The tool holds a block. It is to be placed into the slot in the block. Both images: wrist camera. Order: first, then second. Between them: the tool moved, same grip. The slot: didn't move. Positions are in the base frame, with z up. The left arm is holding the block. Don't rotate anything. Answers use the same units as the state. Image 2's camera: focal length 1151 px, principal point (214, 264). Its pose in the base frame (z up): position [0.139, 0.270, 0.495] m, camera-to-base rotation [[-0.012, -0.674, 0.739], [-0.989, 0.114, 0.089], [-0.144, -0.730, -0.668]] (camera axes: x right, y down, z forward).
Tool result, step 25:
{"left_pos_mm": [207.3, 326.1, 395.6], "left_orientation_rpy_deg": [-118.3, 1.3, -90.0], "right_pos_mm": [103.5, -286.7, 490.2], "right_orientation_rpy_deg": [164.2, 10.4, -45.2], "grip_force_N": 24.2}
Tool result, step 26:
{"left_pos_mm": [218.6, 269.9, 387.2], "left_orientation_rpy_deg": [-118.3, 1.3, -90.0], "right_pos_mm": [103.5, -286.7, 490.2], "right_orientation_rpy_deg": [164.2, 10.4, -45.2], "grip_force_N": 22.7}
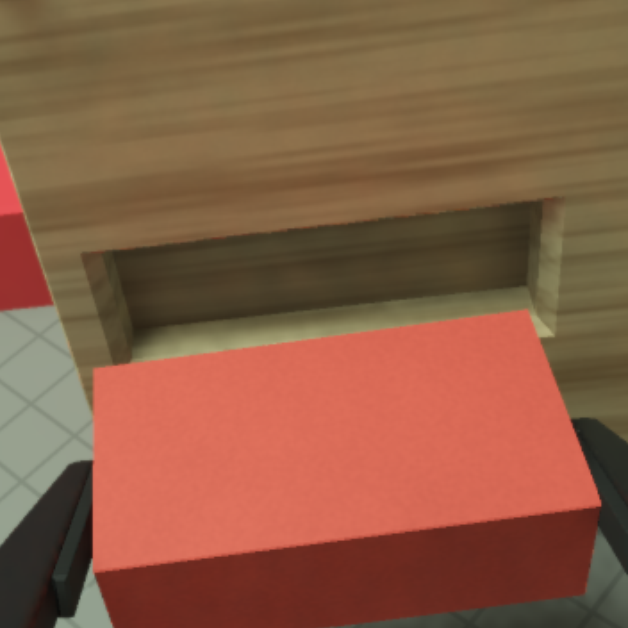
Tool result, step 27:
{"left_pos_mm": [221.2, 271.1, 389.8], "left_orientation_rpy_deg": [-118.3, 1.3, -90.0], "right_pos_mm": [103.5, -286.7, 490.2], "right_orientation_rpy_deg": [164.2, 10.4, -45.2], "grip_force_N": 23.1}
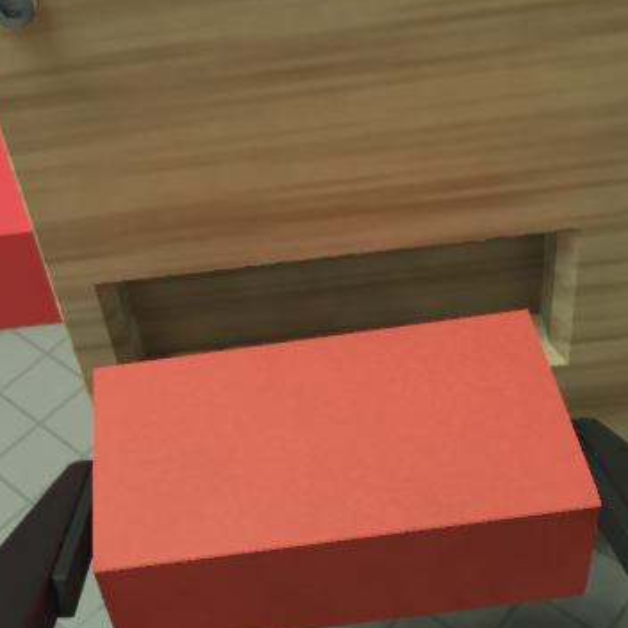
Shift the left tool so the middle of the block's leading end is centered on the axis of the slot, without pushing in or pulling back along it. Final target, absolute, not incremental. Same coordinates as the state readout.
[221.2, 267.2, 391.9]
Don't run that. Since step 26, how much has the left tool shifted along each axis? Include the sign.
[2.6, 1.2, 2.6]
